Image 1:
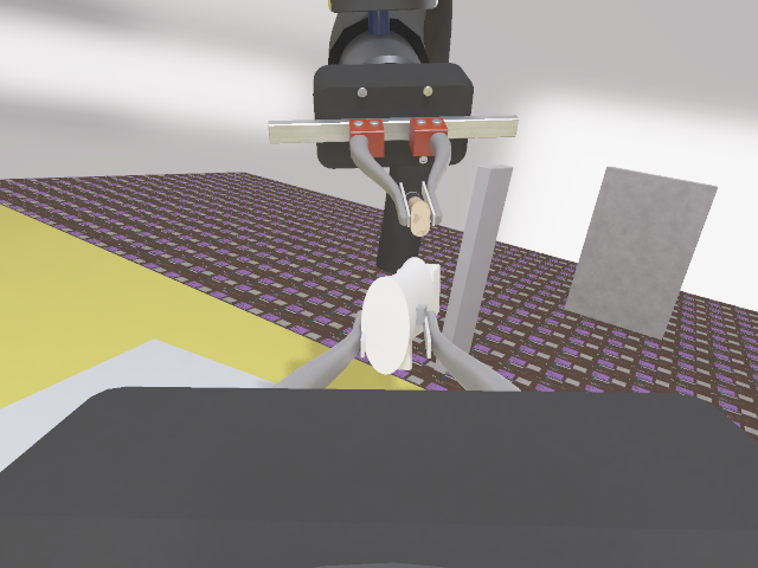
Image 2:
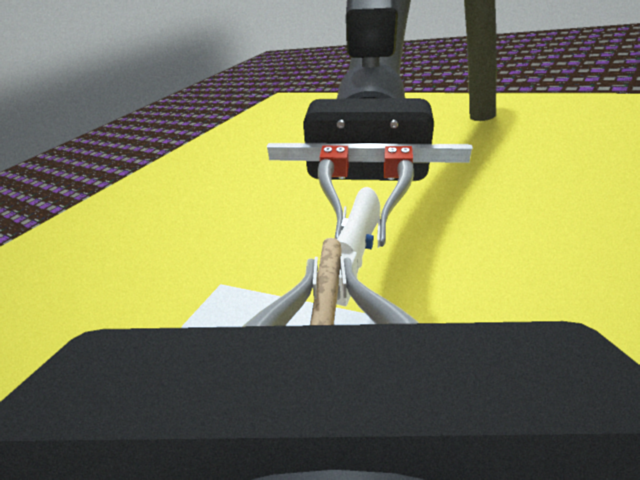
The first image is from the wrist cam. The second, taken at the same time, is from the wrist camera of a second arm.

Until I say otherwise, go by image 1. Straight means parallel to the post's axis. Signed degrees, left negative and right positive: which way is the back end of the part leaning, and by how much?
-13.6°
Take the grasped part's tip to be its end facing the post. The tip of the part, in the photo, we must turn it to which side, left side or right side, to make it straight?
left
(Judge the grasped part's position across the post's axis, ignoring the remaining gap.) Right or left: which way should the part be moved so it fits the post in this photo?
left
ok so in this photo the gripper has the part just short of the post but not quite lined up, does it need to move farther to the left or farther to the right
farther to the left
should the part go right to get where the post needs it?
no
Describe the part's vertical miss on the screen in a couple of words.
Too far down
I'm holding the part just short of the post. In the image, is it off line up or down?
down
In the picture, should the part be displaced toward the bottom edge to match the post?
No
